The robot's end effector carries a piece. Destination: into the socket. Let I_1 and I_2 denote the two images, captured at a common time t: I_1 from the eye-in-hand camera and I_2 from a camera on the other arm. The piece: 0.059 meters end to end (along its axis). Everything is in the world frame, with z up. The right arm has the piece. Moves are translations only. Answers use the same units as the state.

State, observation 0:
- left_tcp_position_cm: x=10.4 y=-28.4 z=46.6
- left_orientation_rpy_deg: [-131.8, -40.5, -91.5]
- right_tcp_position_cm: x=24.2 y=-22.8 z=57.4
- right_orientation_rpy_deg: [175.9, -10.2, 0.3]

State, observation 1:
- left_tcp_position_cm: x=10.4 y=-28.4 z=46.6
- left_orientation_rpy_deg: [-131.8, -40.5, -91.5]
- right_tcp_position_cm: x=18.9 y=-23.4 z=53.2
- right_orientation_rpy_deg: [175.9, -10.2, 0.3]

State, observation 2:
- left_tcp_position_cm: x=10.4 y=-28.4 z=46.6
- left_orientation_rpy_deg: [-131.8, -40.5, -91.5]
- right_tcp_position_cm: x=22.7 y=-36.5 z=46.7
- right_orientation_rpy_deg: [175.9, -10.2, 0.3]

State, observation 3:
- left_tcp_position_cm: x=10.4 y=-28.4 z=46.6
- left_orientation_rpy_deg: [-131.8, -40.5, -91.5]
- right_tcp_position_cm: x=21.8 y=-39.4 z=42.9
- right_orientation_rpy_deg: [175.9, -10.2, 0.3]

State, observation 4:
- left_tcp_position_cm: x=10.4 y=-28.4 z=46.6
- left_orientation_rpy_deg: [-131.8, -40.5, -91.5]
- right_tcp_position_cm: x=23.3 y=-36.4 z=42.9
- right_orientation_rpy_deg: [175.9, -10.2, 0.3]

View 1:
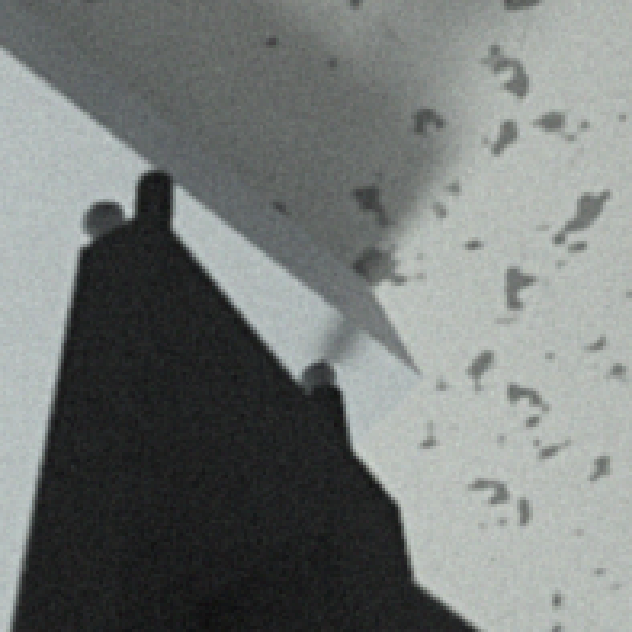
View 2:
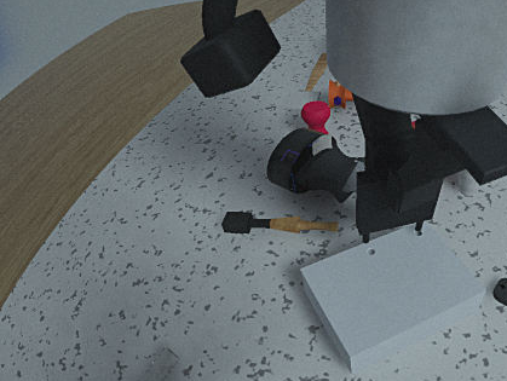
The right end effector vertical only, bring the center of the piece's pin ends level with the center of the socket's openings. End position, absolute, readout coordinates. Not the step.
x=23.3 y=-36.4 z=42.6
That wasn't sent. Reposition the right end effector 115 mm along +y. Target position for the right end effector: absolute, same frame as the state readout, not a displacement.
x=23.3 y=-24.9 z=42.9
